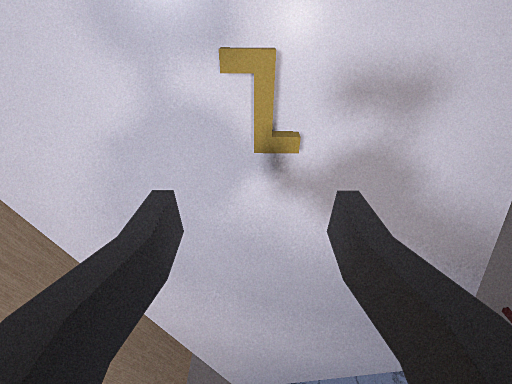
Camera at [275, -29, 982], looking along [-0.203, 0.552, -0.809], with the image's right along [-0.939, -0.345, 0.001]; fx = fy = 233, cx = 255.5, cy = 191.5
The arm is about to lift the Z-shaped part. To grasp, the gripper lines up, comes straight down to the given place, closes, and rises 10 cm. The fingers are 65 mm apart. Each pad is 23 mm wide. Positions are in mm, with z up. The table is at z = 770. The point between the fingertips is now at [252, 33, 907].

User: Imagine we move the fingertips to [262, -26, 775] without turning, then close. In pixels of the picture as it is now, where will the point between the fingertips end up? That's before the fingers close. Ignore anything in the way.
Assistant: [271, 34]

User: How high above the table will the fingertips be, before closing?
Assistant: 5 mm

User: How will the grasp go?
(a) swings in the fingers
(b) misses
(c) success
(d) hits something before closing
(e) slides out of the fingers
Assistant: d
